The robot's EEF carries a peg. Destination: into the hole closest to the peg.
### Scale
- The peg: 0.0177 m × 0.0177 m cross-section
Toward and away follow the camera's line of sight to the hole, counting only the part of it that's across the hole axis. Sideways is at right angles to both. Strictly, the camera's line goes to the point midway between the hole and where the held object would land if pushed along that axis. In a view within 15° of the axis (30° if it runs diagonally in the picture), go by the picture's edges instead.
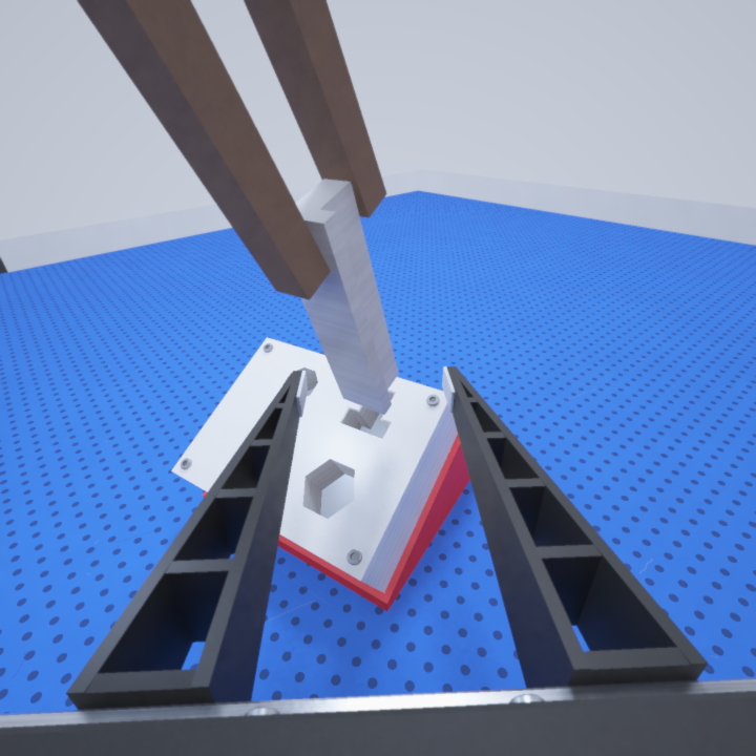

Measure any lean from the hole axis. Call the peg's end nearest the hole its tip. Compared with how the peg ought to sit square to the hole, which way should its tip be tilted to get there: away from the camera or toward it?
Away from the camera
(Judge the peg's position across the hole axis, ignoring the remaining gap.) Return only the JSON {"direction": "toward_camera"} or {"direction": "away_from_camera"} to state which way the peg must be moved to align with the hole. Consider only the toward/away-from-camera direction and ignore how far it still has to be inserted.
{"direction": "away_from_camera"}
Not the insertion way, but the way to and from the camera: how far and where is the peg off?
8.2 mm too close to the camera
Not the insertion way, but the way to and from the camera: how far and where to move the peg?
8.2 mm farther from the camera
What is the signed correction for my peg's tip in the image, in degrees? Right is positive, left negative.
8°
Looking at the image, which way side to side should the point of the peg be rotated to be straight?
Right
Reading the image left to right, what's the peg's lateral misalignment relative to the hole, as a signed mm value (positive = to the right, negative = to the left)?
+5.5 mm
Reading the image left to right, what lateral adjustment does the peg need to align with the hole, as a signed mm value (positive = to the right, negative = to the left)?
-5.5 mm
